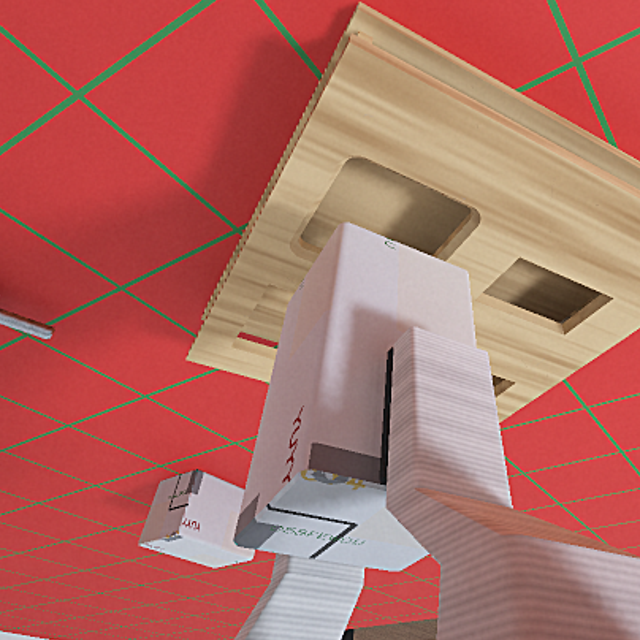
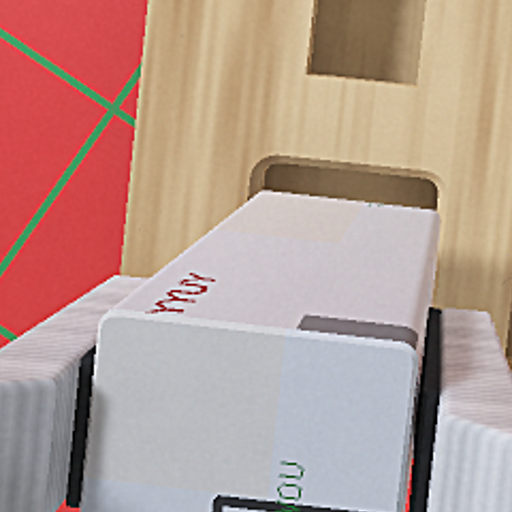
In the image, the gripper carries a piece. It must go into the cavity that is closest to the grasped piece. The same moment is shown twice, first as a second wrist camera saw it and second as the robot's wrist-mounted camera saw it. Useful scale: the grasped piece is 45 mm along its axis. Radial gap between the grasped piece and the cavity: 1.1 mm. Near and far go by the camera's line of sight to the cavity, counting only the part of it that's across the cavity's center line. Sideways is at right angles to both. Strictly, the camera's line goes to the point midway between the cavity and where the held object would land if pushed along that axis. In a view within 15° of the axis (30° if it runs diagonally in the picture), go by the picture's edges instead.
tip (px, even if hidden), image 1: (376, 288)
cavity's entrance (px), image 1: (382, 233)
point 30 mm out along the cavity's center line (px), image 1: (372, 351)
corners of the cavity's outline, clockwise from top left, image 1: (349, 158), (478, 216), (409, 293), (293, 250)
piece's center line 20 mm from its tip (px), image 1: (370, 375)
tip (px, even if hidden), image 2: (339, 291)
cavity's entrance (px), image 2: (341, 260)
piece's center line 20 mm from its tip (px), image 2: (307, 354)
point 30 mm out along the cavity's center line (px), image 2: (307, 339)
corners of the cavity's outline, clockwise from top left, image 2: (261, 163), (440, 181), (420, 356), (242, 339)
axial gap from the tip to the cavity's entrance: 14.4 mm
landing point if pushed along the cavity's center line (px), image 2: (351, 259)
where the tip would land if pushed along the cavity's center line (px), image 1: (380, 238)
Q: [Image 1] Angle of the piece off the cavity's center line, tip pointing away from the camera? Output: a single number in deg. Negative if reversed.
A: 2
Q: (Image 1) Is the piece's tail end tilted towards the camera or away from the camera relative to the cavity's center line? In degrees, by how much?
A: 2° towards
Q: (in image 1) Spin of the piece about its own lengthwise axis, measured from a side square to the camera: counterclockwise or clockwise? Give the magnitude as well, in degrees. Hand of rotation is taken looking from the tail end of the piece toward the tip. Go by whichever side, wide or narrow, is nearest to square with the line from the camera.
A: 24° clockwise
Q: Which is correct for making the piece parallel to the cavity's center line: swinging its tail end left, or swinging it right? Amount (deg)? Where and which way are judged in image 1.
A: 1° left
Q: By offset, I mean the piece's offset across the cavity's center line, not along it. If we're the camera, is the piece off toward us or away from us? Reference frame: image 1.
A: away from us
